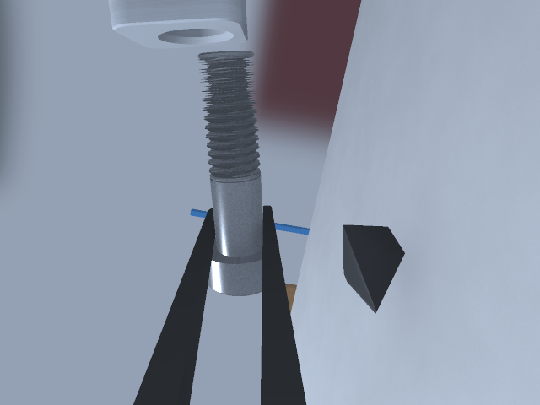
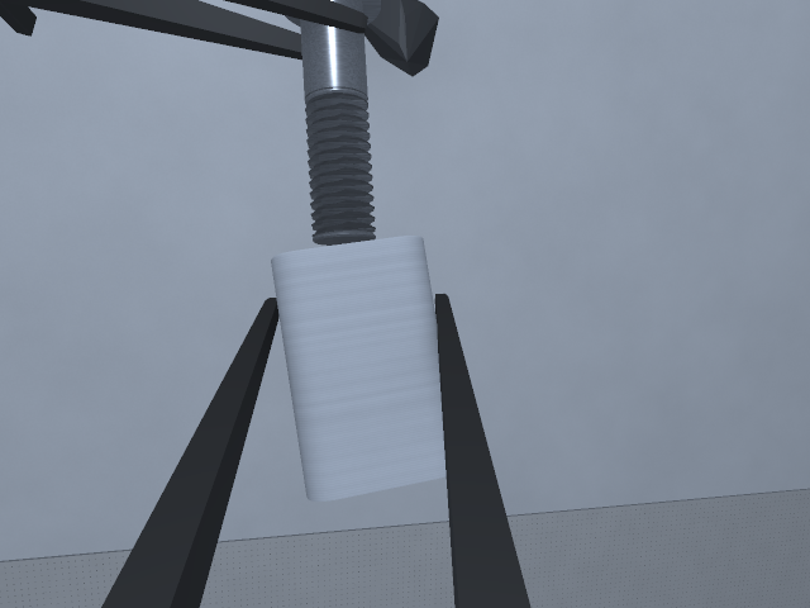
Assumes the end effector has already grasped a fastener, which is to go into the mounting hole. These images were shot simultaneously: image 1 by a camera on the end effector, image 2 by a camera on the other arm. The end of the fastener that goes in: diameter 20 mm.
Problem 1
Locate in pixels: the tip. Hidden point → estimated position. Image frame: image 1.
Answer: [225, 52]
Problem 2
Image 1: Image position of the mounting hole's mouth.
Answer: [196, 37]
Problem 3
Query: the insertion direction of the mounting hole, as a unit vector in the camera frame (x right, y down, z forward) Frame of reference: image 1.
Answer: [-0.05, -0.97, -0.23]
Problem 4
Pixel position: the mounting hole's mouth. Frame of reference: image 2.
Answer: [350, 254]
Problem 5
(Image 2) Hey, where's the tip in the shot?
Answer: [344, 241]
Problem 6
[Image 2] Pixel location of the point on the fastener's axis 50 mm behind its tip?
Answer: [335, 79]
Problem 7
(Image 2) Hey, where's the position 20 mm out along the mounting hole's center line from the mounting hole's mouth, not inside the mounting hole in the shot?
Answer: [339, 186]
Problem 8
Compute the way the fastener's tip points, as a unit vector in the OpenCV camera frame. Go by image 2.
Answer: [0.06, 1.00, -0.04]
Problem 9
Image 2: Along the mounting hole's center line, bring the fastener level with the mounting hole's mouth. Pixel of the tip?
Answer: [347, 259]
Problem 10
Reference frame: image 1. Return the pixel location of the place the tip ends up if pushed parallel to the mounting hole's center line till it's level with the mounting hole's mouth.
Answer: [224, 35]
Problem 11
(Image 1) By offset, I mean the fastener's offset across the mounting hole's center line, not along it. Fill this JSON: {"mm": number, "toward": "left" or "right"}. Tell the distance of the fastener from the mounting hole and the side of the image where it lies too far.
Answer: {"mm": 9.5, "toward": "right"}
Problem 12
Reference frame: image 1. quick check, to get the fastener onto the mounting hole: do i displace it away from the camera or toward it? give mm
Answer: away from the camera, 1.8 mm
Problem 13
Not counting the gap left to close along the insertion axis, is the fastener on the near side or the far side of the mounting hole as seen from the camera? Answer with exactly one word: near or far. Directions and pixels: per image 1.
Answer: near
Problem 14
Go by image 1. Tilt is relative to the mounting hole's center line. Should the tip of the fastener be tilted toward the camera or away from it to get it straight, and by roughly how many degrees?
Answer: Away from the camera, 6°
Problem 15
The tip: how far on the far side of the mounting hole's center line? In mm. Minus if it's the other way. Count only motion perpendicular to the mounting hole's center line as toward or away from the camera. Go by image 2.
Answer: +9.6
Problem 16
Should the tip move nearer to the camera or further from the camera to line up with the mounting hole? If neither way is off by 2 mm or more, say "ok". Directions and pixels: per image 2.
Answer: nearer
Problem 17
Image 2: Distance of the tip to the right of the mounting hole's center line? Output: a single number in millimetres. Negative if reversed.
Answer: -1.1
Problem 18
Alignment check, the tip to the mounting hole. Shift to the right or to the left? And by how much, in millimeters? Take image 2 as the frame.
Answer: right, 1.1 mm
